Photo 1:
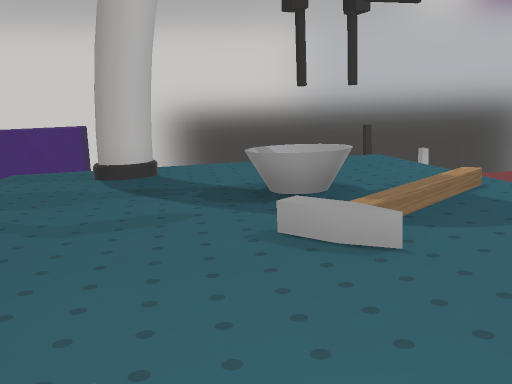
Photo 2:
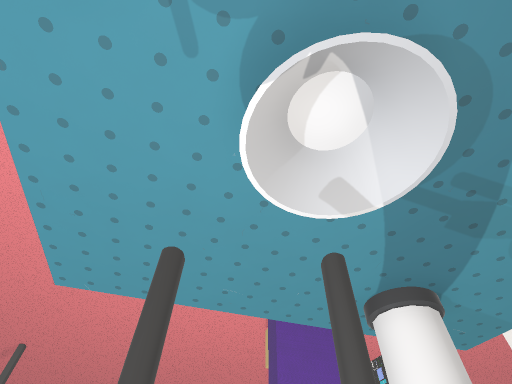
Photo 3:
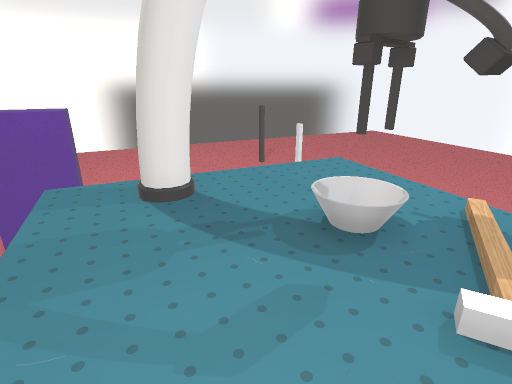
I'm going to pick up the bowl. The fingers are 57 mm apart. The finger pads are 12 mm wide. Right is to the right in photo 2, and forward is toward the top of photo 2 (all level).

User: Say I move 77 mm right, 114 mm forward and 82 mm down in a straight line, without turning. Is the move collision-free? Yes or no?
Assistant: Yes
